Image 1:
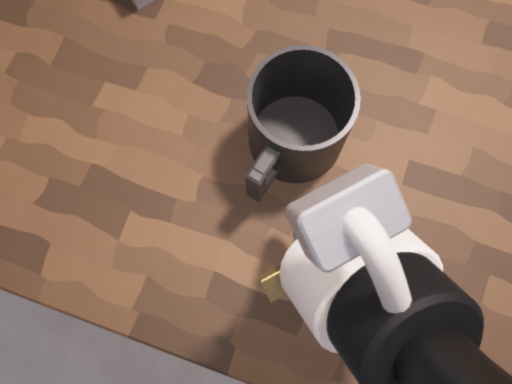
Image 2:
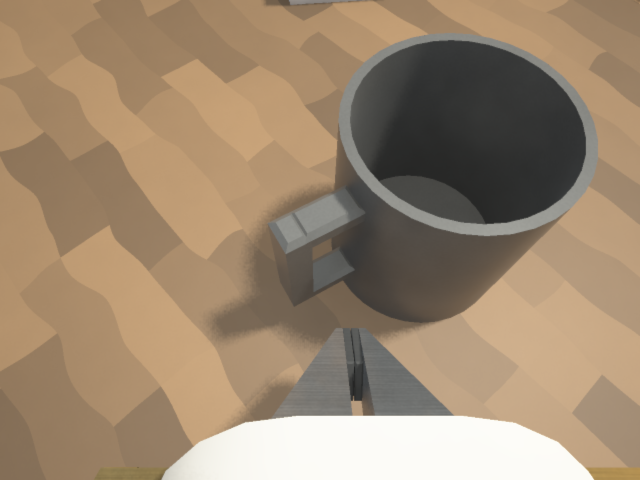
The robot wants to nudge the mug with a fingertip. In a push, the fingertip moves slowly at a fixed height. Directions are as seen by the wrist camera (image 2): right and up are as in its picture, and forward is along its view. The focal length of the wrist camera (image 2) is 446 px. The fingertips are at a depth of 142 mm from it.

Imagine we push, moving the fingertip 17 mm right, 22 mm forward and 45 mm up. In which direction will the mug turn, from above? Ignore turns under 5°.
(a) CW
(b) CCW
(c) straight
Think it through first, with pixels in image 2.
The push goes from [349, 345] to [392, 209].
In image 2, it goes mostly up.
The center of mass is at [417, 210]. Projected to the push's height, it's at [424, 193].
The push's line passes left of the center of mass.
Pushing up, left of the center of mass, turns it clockwise.
Answer: a

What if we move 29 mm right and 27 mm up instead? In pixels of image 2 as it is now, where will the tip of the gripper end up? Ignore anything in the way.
[440, 262]

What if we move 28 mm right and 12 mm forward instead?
[427, 337]

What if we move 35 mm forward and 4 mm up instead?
[343, 314]

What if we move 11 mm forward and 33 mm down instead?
[347, 433]
